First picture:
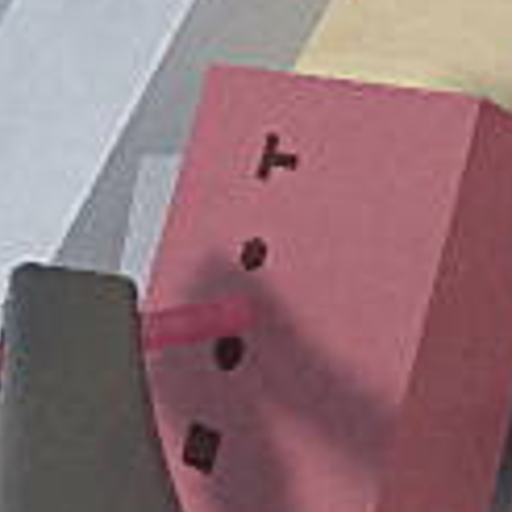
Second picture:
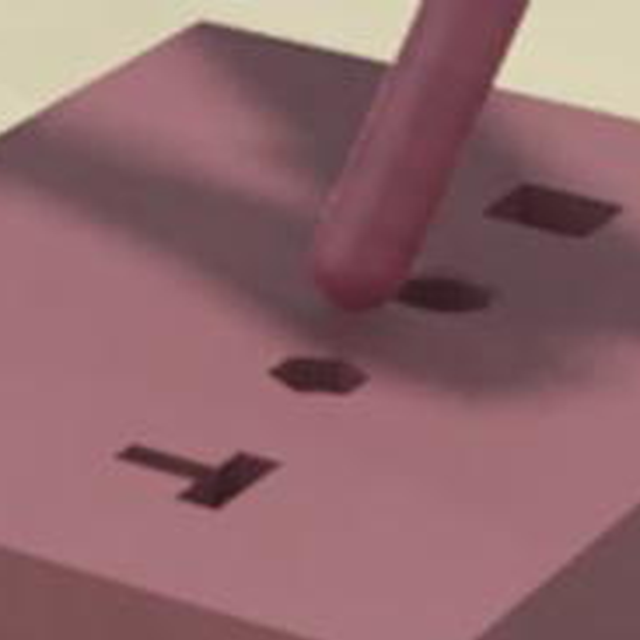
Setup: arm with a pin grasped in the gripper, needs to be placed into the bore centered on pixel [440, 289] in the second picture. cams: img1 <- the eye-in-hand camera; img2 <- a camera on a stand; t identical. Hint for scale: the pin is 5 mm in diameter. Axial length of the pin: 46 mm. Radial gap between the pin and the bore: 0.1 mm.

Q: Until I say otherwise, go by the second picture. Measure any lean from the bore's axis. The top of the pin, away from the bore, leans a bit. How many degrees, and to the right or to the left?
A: 16.8° to the right

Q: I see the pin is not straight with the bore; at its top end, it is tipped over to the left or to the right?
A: It is tipped to the right.

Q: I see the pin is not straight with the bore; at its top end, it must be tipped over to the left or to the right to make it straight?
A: It must be tipped to the left.

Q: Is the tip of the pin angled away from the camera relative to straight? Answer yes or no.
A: no

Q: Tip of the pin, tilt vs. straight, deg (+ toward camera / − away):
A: 16.4°

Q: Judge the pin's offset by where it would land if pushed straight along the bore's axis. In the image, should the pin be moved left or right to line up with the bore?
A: Right

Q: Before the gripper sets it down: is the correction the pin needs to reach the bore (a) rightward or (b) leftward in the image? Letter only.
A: a

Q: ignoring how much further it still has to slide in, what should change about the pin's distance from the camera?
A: make it farther

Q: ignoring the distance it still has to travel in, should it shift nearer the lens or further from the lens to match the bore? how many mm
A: further from the lens, 4.5 mm

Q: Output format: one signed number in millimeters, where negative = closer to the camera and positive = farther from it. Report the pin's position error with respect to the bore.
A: -4.5
